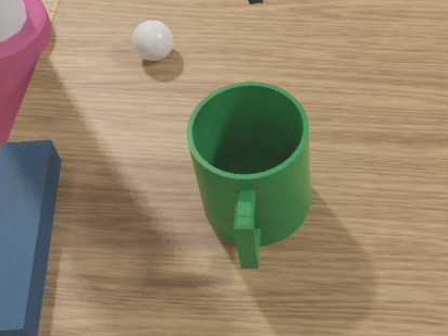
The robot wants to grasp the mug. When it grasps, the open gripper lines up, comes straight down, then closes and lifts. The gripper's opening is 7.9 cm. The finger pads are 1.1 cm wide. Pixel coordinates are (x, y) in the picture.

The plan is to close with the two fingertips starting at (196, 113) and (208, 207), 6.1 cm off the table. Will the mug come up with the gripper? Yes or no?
No
